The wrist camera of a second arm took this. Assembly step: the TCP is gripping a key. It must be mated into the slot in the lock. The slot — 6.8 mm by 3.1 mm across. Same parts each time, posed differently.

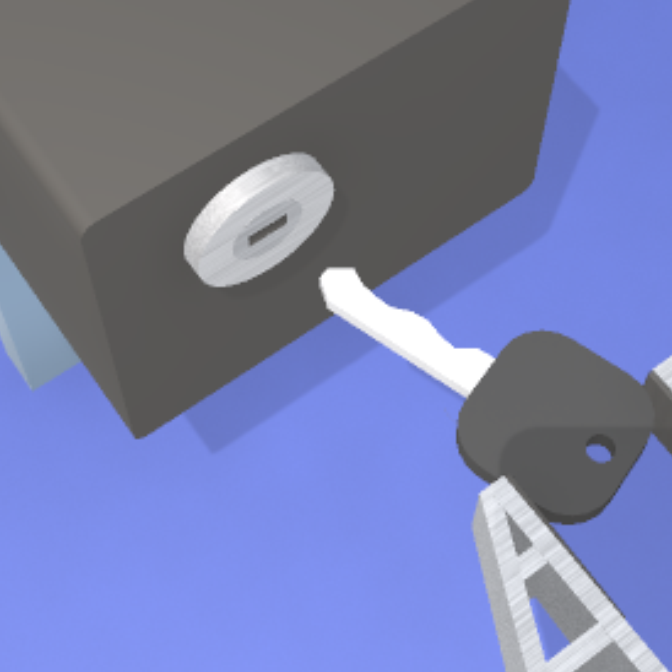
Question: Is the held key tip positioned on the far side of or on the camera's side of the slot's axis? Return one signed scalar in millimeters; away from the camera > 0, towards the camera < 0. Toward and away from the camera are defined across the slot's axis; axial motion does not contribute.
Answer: 0.0
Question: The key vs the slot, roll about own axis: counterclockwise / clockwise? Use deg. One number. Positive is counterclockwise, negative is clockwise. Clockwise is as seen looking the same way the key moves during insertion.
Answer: -1
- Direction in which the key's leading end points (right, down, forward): [-0.82, -0.49, 0.29]
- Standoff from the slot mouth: 11.3 mm

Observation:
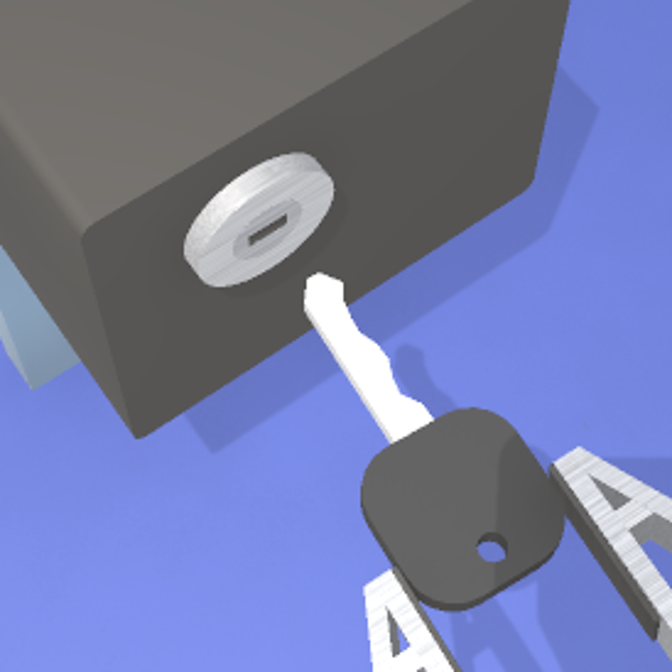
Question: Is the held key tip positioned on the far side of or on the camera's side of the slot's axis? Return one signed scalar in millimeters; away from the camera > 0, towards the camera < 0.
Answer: -2.1
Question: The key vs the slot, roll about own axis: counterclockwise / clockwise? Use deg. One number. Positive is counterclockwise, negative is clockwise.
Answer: -1
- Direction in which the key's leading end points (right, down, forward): [-0.52, -0.73, 0.44]
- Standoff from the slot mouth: 11.5 mm

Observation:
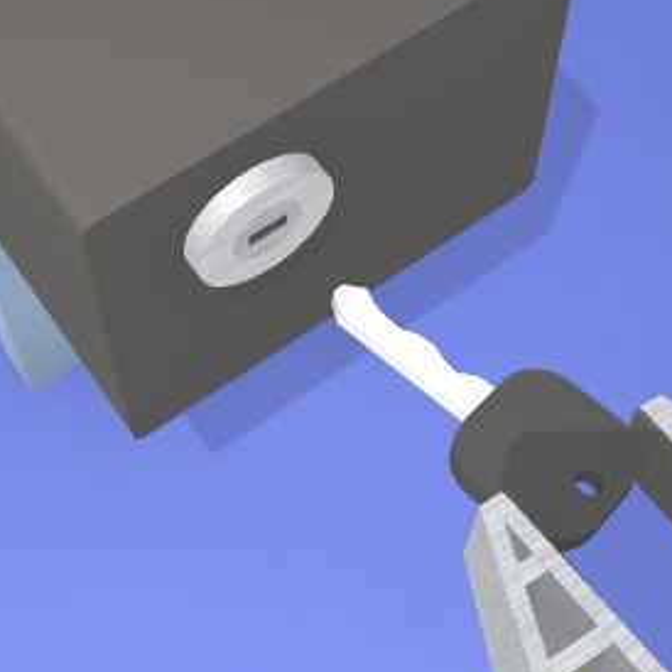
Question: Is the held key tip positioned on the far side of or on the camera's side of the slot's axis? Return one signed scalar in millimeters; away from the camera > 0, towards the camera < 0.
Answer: +8.4
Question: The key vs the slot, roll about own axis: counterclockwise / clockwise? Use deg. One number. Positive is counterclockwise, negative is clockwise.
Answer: -12
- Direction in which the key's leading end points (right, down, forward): [-0.76, -0.56, 0.32]
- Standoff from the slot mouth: 11.2 mm

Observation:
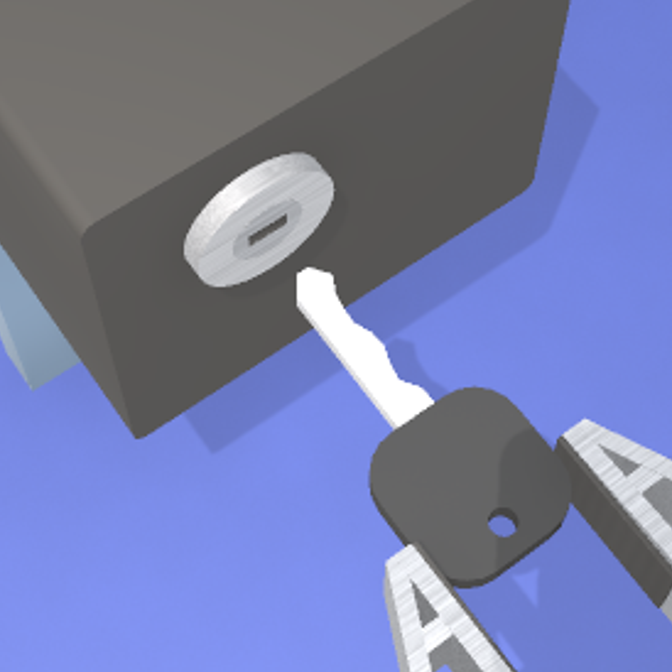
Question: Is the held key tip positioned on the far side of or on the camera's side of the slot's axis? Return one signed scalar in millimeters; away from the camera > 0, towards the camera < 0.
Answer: 0.0
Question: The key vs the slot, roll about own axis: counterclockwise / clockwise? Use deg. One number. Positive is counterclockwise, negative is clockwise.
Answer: 0
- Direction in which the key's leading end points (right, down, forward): [-0.59, -0.69, 0.41]
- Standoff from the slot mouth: 9.0 mm

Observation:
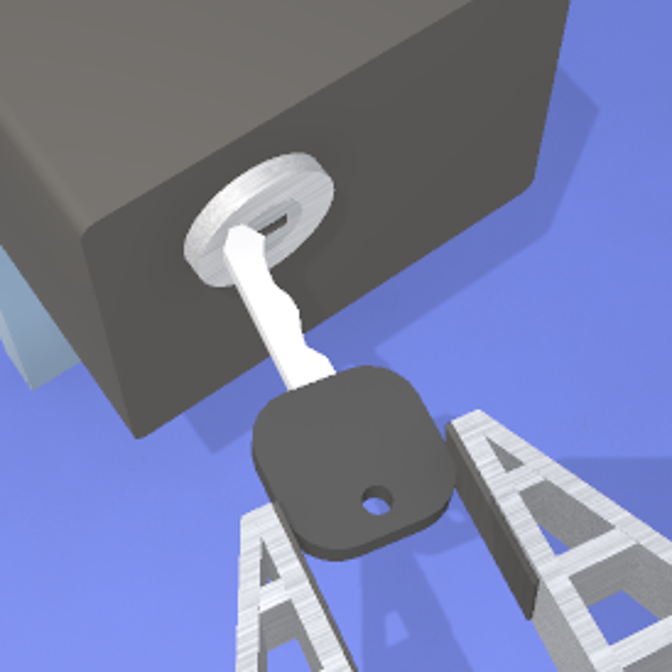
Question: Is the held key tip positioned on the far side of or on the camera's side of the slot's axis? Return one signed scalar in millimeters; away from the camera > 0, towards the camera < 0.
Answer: -7.2
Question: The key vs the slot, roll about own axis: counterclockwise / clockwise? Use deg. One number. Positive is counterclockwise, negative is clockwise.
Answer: -7
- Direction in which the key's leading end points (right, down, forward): [-0.44, -0.73, 0.52]
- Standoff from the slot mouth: 0.4 mm

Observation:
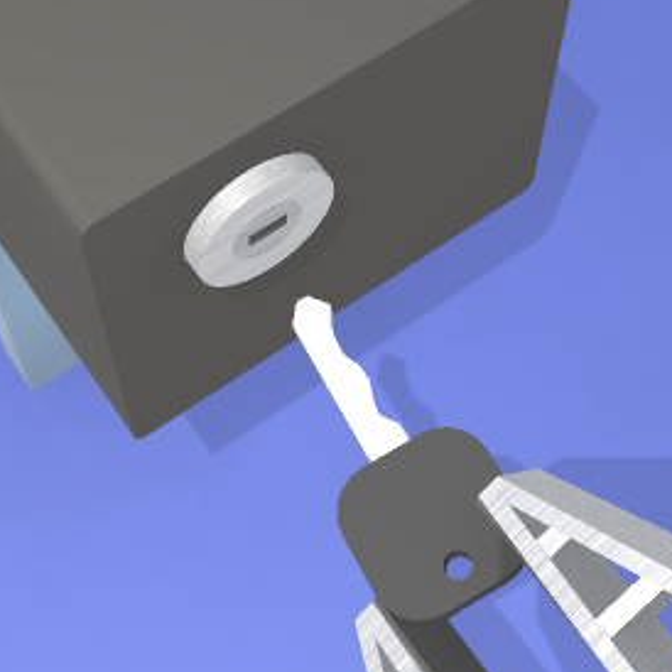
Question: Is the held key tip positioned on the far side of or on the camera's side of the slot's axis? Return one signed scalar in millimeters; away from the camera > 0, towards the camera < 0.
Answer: +9.3
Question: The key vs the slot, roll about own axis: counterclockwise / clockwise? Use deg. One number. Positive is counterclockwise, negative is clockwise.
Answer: +9
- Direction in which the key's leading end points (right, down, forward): [-0.48, -0.74, 0.46]
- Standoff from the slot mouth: 8.6 mm

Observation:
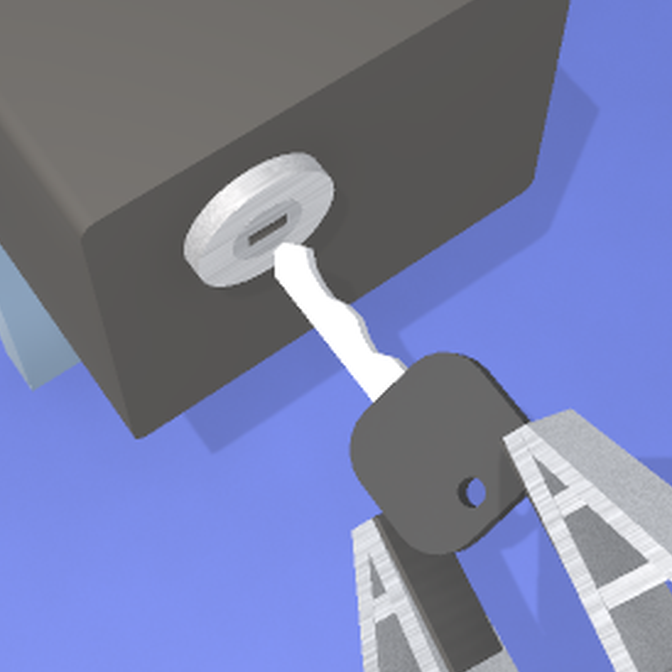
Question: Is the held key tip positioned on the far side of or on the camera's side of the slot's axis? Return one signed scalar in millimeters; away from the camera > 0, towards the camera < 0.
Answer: +1.8
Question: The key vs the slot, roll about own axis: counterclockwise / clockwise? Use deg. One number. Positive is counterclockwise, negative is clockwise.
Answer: +32
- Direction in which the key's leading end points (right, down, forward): [-0.59, -0.69, 0.41]
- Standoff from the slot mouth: 2.9 mm

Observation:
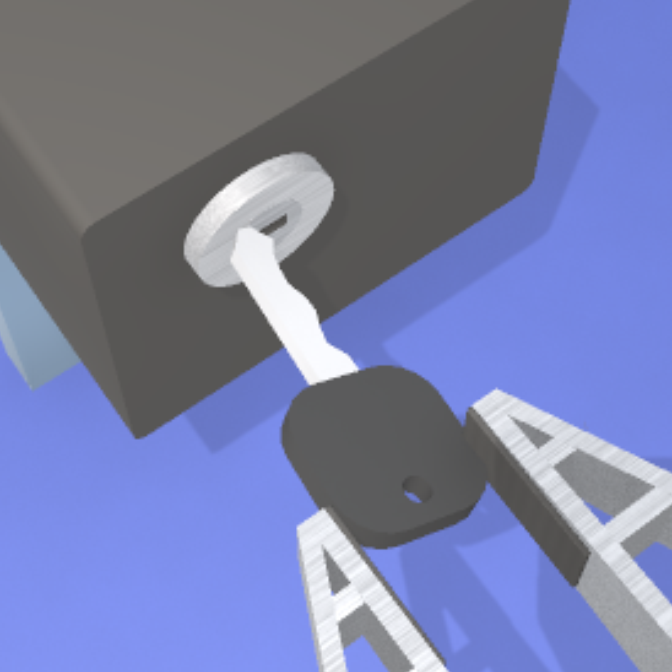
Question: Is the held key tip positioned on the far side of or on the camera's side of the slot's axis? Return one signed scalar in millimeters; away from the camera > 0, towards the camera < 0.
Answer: -9.5
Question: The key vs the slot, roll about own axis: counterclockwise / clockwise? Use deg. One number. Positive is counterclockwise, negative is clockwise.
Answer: -23
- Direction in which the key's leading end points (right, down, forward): [-0.51, -0.69, 0.51]
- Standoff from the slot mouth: 2.4 mm
